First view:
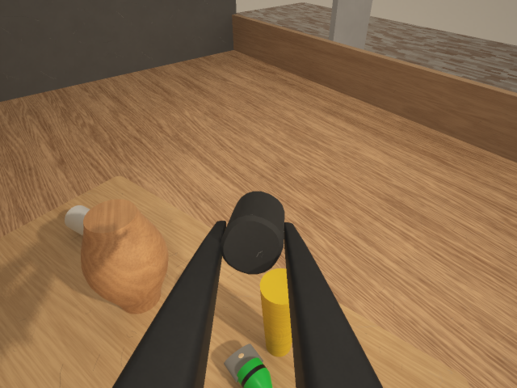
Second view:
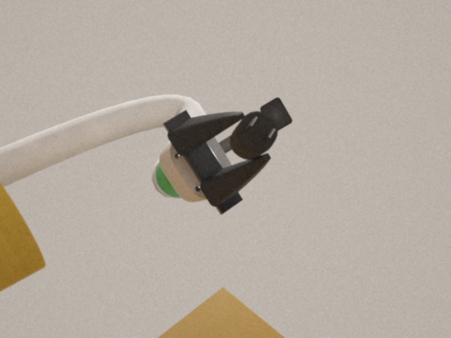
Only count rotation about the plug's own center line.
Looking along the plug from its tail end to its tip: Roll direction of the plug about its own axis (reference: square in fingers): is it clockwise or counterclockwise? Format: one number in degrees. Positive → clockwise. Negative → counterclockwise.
+24.2

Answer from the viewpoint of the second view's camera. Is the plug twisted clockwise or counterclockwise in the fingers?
counterclockwise
